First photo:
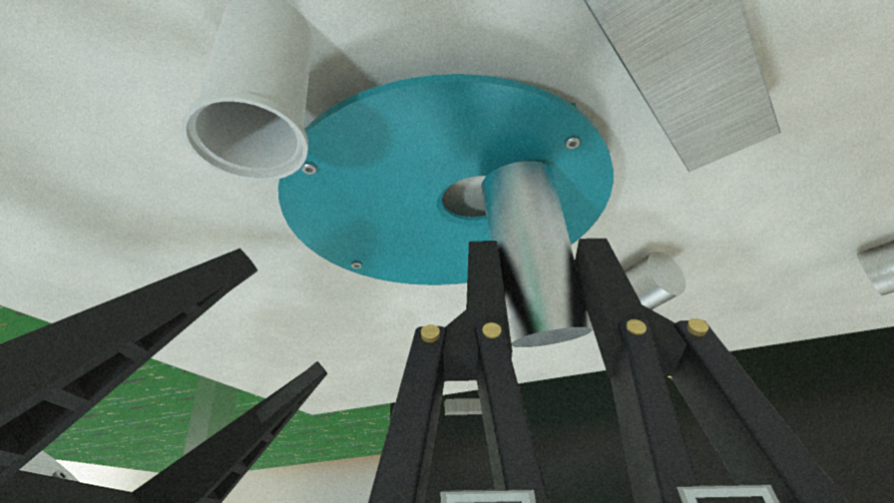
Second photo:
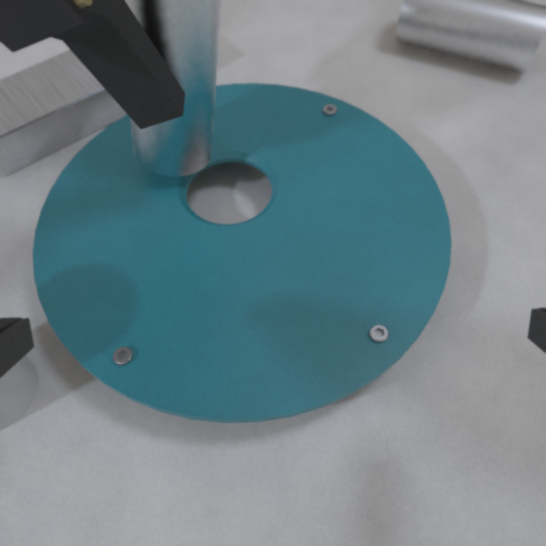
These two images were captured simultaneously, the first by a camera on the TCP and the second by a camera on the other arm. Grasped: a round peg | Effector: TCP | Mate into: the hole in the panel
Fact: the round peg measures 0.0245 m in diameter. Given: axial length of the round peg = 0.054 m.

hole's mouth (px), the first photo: (478, 202)
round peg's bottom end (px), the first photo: (516, 180)
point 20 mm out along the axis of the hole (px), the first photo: (483, 248)
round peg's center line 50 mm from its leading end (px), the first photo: (547, 324)
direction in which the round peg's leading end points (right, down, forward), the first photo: [-0.14, -0.92, 0.37]
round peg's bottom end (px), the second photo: (173, 149)
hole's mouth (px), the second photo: (228, 186)
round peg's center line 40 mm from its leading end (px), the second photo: (171, 25)
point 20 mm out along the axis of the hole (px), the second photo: (222, 137)
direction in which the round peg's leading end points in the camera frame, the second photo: [-0.15, 0.59, 0.79]
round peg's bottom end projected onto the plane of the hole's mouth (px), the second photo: (175, 160)
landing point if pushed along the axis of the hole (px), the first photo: (514, 170)

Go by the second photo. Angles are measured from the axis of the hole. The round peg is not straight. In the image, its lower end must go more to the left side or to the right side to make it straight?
right

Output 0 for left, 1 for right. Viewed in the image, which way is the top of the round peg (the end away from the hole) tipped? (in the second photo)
1

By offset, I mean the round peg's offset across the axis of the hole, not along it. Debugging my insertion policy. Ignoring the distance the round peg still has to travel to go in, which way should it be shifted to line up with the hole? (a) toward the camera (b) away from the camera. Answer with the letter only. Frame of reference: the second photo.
a

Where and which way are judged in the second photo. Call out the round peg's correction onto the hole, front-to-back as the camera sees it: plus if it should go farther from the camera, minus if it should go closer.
-15 mm

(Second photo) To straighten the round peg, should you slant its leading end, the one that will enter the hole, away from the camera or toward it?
away

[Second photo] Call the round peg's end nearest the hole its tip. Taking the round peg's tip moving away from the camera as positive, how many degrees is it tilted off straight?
-3°

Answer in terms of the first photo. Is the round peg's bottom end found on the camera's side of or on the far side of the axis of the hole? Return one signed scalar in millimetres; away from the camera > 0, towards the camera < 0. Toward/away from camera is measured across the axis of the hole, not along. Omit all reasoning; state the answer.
-16

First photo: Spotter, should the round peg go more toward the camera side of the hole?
No

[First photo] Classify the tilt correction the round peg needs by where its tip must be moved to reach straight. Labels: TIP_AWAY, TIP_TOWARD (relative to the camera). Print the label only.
TIP_AWAY

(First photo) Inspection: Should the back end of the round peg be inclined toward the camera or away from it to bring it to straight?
The back end should be inclined 10° toward the camera.
